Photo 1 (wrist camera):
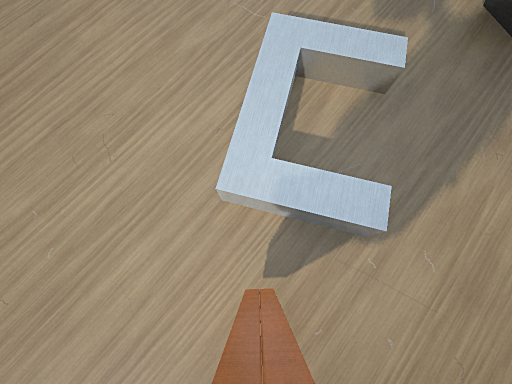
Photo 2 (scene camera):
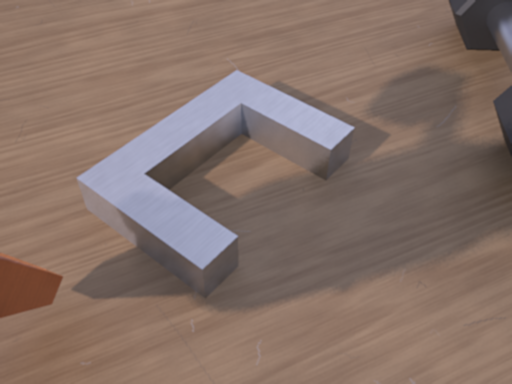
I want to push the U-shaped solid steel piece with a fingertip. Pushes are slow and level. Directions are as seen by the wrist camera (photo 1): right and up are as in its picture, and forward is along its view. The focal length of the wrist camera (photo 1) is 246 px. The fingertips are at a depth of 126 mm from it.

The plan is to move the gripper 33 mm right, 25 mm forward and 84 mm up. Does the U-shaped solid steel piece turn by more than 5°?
Yes.

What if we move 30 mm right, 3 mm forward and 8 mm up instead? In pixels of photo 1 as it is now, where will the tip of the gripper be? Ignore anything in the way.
[317, 280]

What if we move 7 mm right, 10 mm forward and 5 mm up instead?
[271, 282]
